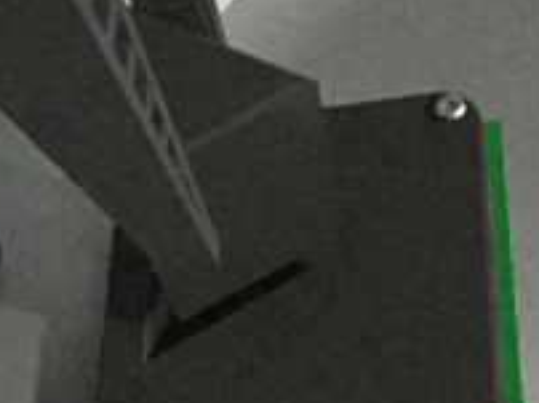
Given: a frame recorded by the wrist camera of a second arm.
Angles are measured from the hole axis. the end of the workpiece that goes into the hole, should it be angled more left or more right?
right
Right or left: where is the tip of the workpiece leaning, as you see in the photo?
left
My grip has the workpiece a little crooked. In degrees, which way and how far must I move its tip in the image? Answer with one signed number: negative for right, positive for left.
-2.6°
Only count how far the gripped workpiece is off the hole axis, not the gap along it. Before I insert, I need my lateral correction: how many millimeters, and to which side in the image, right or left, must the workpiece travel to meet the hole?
9.0 mm, left
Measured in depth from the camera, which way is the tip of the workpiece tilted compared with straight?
Away from the camera
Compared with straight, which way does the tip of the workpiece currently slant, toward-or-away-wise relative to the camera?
Away from the camera
